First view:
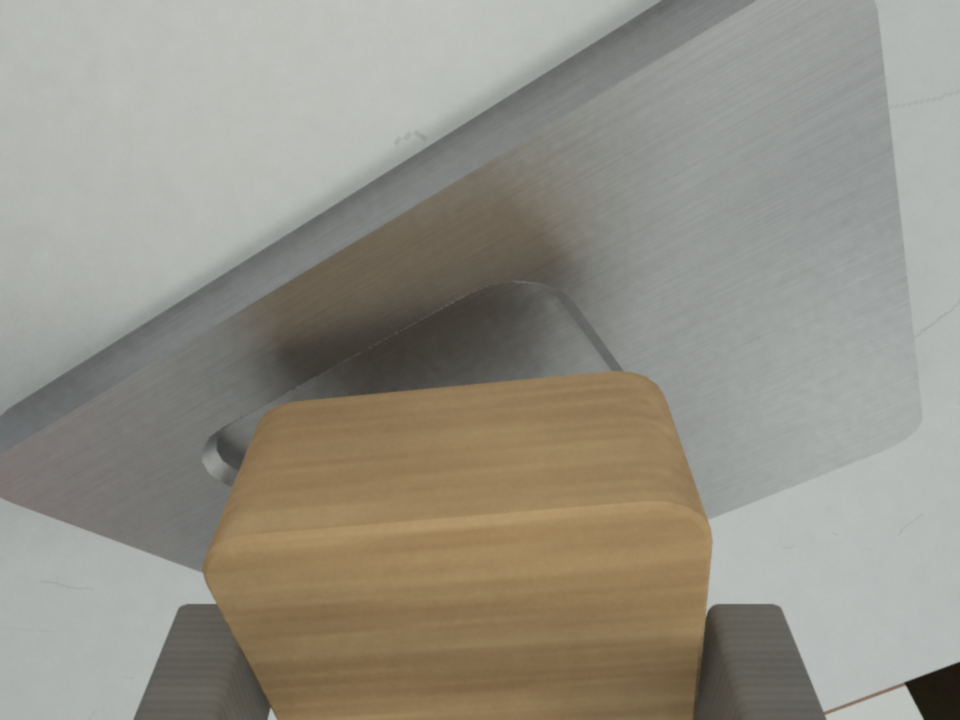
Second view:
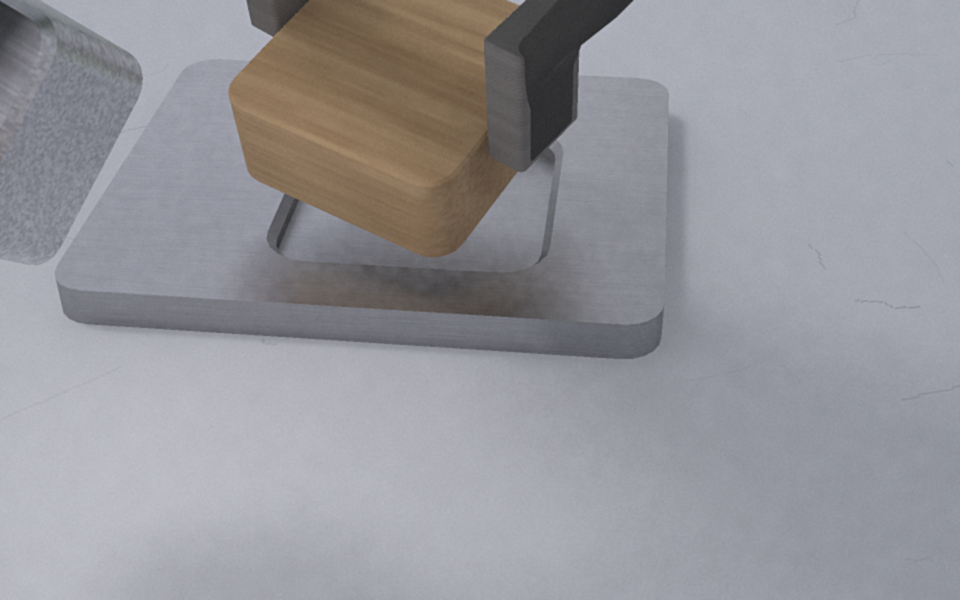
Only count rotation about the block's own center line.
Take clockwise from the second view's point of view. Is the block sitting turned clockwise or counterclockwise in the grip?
counterclockwise
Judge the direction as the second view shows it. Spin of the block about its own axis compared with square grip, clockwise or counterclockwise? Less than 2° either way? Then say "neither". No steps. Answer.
counterclockwise
